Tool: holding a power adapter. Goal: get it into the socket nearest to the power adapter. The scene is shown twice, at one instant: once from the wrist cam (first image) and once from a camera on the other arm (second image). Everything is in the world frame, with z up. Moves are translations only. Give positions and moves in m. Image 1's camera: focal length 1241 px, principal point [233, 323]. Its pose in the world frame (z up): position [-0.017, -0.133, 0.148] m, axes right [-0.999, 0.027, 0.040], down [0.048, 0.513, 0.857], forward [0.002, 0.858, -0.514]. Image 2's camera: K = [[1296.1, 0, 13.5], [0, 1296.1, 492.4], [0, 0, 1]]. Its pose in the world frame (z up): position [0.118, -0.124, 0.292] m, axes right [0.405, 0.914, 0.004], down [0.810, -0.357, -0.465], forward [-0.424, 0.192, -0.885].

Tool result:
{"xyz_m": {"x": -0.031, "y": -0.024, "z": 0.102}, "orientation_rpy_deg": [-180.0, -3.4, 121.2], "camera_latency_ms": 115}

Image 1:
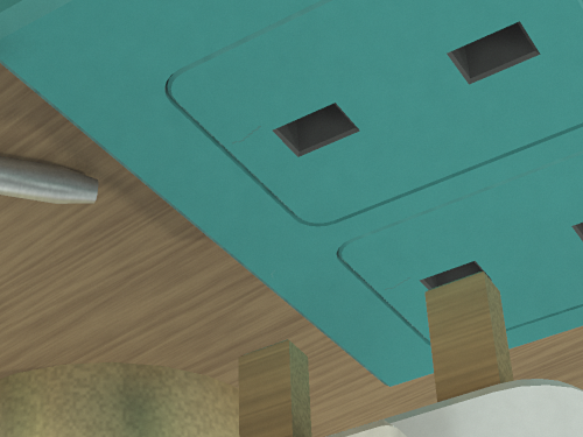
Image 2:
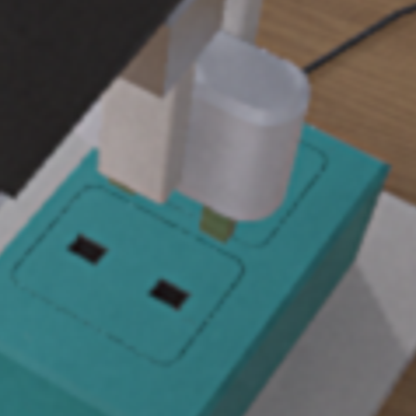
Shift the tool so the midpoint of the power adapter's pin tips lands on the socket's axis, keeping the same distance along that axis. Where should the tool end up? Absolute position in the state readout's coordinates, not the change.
{"x": -0.038, "y": -0.028, "z": 0.102}
